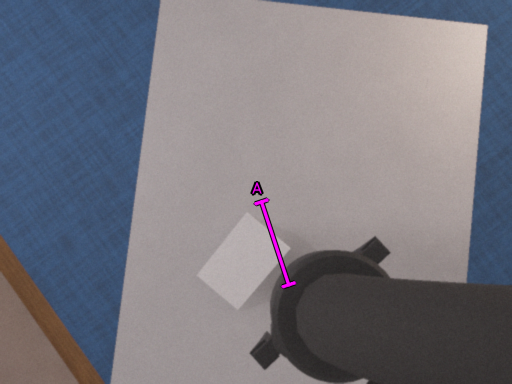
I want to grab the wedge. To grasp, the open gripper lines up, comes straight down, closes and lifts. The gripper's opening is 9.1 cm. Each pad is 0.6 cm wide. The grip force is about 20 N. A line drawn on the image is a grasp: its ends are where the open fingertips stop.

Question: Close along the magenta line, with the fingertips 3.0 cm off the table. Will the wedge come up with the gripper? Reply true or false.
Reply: false

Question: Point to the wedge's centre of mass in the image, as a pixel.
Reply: (250, 252)
